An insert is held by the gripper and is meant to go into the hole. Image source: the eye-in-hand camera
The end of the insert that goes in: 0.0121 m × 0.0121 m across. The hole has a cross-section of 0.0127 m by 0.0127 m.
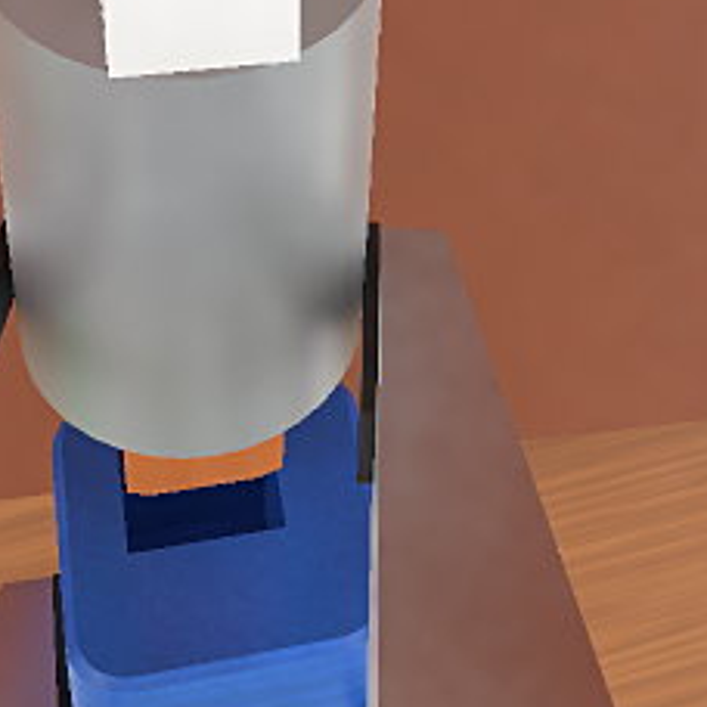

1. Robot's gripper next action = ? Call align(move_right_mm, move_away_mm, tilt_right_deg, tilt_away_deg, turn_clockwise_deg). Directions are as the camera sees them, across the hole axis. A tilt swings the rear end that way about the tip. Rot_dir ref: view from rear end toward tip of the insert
align(0.0, 0.0, 0, 0, 0)
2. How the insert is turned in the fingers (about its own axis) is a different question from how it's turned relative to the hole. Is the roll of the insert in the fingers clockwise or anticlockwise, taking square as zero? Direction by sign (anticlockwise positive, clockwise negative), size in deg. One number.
11
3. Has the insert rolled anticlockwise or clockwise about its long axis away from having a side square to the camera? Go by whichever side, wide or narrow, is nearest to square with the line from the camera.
anticlockwise
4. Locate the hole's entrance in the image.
[199, 475]
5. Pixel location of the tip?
[198, 444]
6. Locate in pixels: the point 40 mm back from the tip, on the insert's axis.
[188, 111]
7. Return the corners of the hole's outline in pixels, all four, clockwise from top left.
[115, 425], [266, 402], [286, 527], [127, 554]
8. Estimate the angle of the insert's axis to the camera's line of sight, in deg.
35 degrees
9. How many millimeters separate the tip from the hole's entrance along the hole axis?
4.6 mm
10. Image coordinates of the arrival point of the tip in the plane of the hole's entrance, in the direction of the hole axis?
[199, 475]
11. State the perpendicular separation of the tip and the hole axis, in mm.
0.0 mm
